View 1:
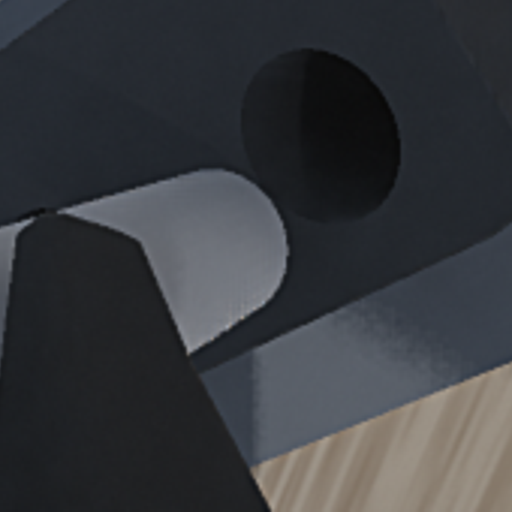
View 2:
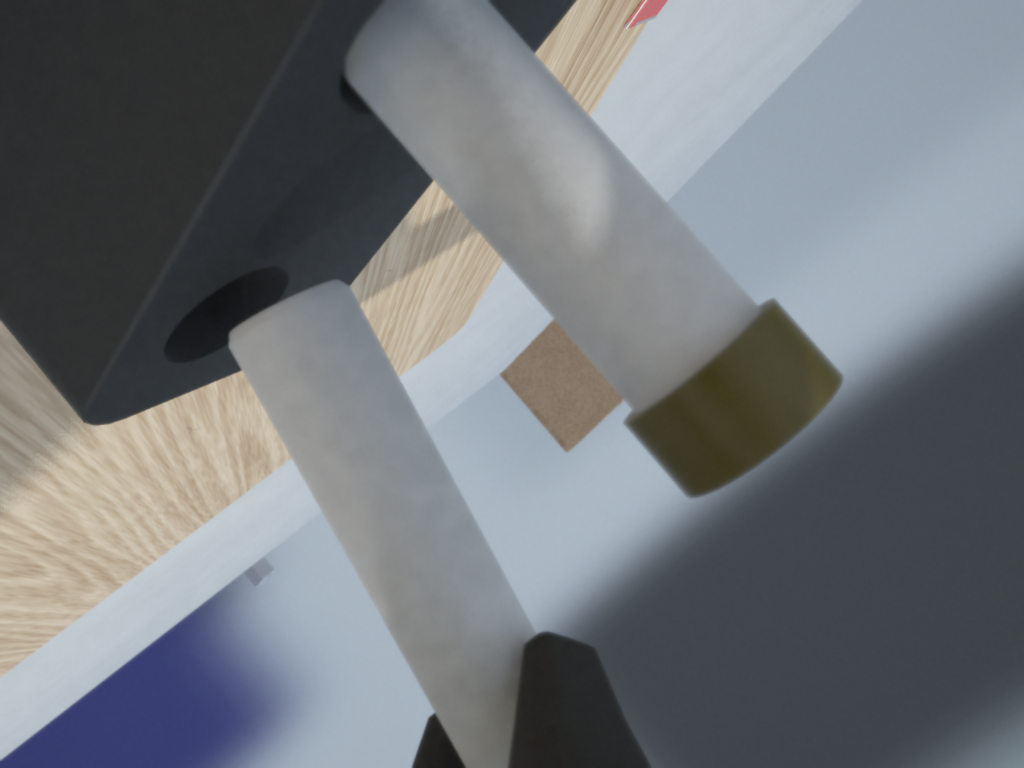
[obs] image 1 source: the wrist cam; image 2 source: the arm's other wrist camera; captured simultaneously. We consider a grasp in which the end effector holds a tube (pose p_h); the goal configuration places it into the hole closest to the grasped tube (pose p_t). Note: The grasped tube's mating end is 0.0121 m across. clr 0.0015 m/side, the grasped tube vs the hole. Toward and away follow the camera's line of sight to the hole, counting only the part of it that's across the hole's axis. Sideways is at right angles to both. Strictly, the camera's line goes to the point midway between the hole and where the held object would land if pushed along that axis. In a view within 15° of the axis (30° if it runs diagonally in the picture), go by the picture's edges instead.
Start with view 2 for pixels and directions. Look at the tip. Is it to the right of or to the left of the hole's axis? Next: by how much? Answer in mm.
right, 4.7 mm
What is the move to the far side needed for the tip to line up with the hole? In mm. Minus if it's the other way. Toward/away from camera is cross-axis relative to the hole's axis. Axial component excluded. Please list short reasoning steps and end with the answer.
View 2: tip at (285, 307), hole at (229, 315)
View 1: tip at (220, 241), hole at (317, 135)
Let g be the gap along the axis, d the offset away from view 2's camera, and s the offset to the right in view 2
s ≈ 4.7 mm
In view 2 it looks 2.3 mm out along the axis: 0.94 g + 0.34 d - 0.01 s = 2.3
In view 1 it looks 4.5 mm across the axis (down is positive): -0.77 d - 0.64 s = 4.5
Solving: g = 6.0 mm, d = -9.8 mm
So: 9.8
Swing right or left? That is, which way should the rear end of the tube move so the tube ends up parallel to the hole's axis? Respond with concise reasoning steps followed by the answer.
Tip at (285, 307)
30 mm back along its center line: (438, 585)
If it were straight, that would be at (497, 559)
The difference has a component of 62.7 px left
At about 10.97 px/mm, that's 62.7 / 10.97 = 5.7 mm
Its rear end leans asin(5.7 / 30) = 11° that way, so its tip points right
So: right
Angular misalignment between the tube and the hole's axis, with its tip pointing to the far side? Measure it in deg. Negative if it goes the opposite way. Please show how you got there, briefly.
If it were straight, the tube would be seen about 72° from end-on
It's seen about 84° from end-on
Its rear end leans 84 - 72 = 12° to the far side, so its tip points to the near side
So: -12
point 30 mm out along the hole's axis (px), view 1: (119, 227)
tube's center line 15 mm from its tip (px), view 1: (161, 268)
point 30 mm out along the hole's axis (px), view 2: (415, 538)
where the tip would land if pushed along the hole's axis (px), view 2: (244, 258)
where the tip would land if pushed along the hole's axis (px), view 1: (254, 223)
